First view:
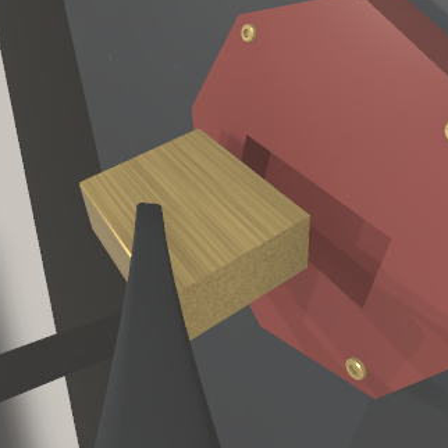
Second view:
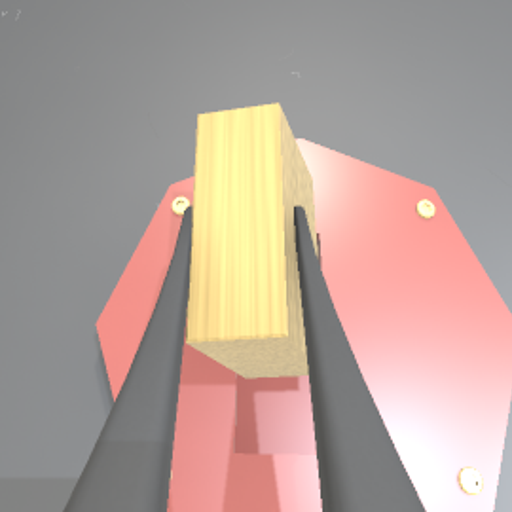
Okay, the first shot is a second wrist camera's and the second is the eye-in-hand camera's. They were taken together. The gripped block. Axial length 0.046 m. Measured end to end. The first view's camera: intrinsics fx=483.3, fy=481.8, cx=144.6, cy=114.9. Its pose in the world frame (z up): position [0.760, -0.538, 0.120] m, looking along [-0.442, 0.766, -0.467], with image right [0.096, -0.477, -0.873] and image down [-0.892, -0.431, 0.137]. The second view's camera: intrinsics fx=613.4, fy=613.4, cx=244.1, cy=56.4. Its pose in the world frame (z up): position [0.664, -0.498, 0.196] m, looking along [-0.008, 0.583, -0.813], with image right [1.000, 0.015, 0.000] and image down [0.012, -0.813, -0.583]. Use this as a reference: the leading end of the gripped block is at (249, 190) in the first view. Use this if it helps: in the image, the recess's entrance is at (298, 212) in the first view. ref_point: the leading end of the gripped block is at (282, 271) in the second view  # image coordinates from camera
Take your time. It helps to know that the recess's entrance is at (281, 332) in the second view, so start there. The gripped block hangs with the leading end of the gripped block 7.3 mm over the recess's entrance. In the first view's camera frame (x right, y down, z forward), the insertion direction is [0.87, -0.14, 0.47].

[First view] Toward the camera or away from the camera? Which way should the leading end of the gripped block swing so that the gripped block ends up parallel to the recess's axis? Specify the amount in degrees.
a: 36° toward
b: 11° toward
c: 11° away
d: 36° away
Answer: c

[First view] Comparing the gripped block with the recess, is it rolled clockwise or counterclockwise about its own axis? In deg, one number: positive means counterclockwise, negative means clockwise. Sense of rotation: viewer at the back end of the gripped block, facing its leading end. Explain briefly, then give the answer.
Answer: Across its leading end, its midline runs from (203, 152) to (308, 240)
Matched to the recess, that would run from (203, 151) to (308, 241)
So it's rolled about 1° counterclockwise
Answer: 1

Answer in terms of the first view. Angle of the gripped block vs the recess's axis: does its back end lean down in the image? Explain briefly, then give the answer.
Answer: Leading end at (249, 190)
30 mm back along its center line: (168, 233)
If it were straight, that would be at (168, 212)
The difference has a component of 19.4 px down in the image
At about 3.5 px/mm, that's 19.4 / 3.5 = 5.5 mm
Its back end leans asin(5.5 / 30) = 11° that way, so its leading end points up in the image
Answer: yes

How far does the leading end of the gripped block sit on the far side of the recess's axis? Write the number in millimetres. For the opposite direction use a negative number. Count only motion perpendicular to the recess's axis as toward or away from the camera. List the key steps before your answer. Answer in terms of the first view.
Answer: Leading end at (249, 190), recess at (298, 212)
Gap along the axis ≈ 7.3 mm
Pushed straight in, it lands at (266, 185)
Its miss has a component of 21.2 px away from the camera
Scale that way ≈ 2.14 px/mm
Offset = 21.2 / 2.14 = 9.9 mm
Answer: 9.9

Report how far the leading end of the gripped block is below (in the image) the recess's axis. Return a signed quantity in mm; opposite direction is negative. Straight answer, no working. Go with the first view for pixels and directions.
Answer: -10.4

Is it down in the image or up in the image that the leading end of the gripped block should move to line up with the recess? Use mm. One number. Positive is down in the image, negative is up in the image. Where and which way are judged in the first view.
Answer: 10.4
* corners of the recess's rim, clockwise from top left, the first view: (246, 134), (391, 238), (362, 309), (233, 193)
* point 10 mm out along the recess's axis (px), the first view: (273, 220)
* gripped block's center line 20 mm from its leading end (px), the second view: (264, 248)
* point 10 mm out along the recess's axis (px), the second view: (282, 324)
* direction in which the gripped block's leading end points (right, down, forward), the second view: [0.27, 0.57, 0.78]
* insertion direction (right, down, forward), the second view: [0.00, 0.58, 0.81]
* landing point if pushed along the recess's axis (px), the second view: (280, 279)

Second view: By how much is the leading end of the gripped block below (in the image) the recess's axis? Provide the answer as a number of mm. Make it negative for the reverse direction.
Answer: -14.4

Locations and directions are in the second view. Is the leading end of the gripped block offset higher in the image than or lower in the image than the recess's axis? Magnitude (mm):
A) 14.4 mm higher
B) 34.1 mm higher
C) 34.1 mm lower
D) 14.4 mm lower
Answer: A
